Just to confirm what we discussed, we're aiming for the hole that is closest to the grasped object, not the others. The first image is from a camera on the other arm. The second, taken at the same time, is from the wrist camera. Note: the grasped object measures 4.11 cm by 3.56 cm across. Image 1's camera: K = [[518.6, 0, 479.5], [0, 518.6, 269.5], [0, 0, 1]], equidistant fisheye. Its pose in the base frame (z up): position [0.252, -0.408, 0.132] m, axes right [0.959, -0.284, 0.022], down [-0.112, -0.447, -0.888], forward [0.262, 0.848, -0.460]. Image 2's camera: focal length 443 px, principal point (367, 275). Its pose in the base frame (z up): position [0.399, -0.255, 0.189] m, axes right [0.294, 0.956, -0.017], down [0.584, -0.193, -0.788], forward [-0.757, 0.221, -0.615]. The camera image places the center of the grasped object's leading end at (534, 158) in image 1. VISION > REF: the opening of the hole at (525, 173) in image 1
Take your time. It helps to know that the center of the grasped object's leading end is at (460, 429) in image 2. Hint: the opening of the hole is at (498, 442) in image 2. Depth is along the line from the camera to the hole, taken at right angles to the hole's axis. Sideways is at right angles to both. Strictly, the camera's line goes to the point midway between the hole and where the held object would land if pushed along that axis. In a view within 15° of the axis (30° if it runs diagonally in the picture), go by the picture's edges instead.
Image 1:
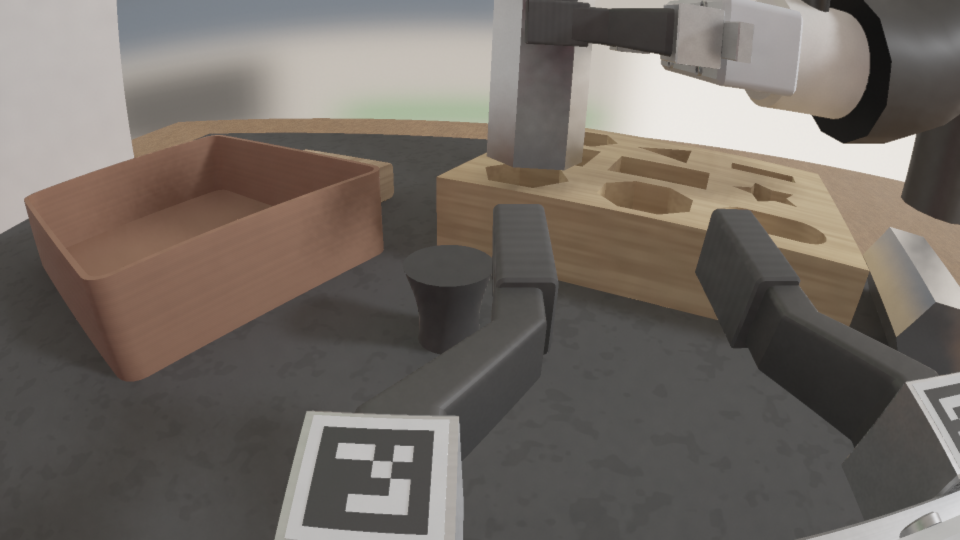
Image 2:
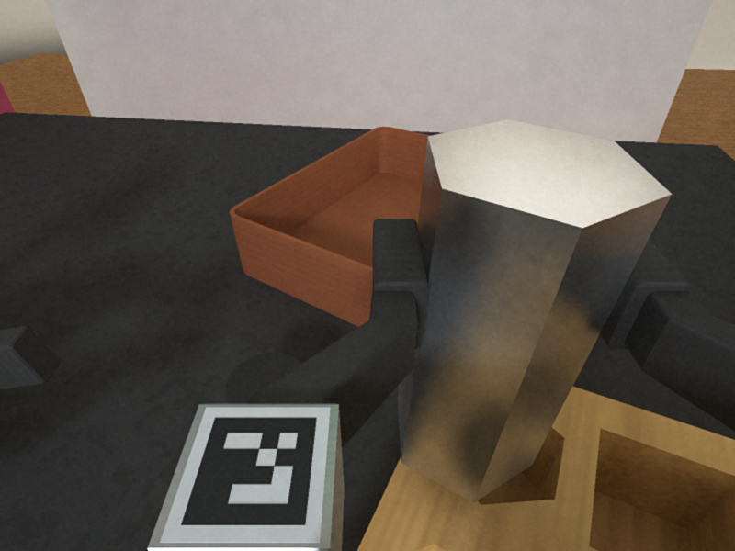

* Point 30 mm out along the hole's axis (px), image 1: (529, 109)
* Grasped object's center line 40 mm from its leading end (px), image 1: (541, 65)
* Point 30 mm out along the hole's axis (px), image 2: (517, 380)
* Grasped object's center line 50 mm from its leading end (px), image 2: (497, 302)
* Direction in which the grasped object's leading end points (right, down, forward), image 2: [-0.03, 0.78, 0.63]
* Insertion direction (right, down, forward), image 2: [0.02, 0.79, 0.61]
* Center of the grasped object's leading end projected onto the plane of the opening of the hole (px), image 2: (456, 449)
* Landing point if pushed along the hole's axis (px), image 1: (533, 182)
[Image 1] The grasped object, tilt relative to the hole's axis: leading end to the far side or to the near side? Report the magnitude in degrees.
Near side, 2.6 degrees
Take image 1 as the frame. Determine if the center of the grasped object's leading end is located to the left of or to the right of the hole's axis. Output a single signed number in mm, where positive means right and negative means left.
3.5
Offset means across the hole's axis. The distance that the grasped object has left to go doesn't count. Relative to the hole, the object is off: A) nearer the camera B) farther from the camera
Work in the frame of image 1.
A
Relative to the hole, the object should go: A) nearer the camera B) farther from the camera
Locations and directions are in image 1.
B
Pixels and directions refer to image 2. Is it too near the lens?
Yes
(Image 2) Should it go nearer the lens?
No
